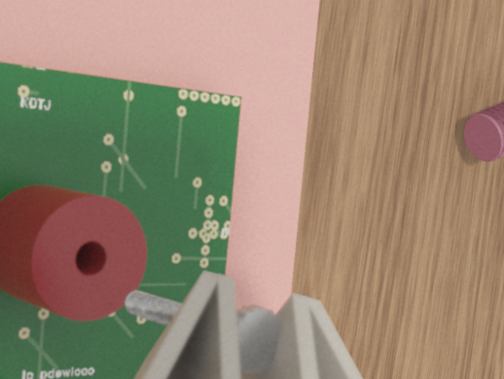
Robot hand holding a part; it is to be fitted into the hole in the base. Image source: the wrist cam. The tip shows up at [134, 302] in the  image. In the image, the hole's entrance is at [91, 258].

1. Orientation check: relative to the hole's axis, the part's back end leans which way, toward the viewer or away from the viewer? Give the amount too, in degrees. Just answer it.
3° away

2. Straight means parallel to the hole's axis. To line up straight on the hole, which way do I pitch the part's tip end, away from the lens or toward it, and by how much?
Away from the lens, 3°
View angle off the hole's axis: 30°
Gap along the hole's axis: 13.0 mm
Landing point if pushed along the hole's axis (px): [83, 285]
